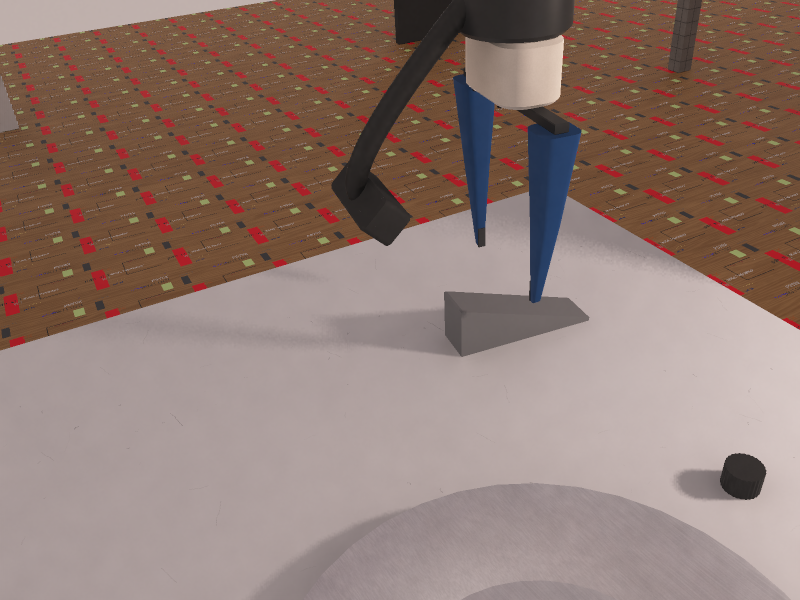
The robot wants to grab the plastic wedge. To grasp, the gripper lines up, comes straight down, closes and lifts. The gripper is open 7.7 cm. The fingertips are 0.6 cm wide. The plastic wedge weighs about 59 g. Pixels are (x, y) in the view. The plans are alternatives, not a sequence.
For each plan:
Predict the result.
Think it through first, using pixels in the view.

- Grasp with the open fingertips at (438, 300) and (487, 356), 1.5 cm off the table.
Way in: clear.
The fingers overlap it by 2.3 cm from their tips.
Width at the pads: 2.9 cm
Once gripped, the pads press on it head-on.
Weight: about 59 g
Center of mass: (499, 318), 3.1 cm horizontally from the middle of where it's gripped
The pads can hold that.
Answer: It's held firmly, and lifts cleanly.

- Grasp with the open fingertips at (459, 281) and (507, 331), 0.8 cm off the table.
Way in: a finger hits the plastic wedge at (505, 311).
Answer: A finger hits the plastic wedge on the way in.

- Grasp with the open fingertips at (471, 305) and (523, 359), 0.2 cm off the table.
Way in: clear.
The fingers overlap it by 2.6 cm from their tips.
Width at the pads: 2.9 cm
Once gripped, the pads press on it head-on.
Weight: about 59 g
Center of mass: (499, 318), 0.3 cm horizontally from the middle of where it's gripped
The pads can hold that.
Answer: It's held firmly, and lifts cleanly.

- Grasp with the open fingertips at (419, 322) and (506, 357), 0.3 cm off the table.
Way in: clear.
The fingers overlap it by 3.5 cm from their tips.
They meet a corner or a slope.
That's too steep for friction to hold.
Answer: It slips out as the fingers close.

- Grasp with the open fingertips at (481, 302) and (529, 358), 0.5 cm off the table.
Way in: clear.
The fingers overlap it by 2.2 cm from their tips.
Width at the pads: 2.9 cm
Once gripped, the pads press on it head-on.
Weight: about 59 g
Center of mass: (499, 318), 0.2 cm horizontally from the middle of where it's gripped
The pads can hold that.
Answer: It's held firmly, and lifts cleanly.

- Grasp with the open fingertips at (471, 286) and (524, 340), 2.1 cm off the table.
Way in: clear.
The fingers overlap it by 0.7 cm from their tips.
Width at the pads: 2.9 cm
Once gripped, the pads press on it head-on.
Weight: about 59 g
Center of mass: (499, 318), 0.4 cm horizontally from the middle of where it's gripped
The pads can hold that.
Answer: It's held firmly, and lifts cleanly.
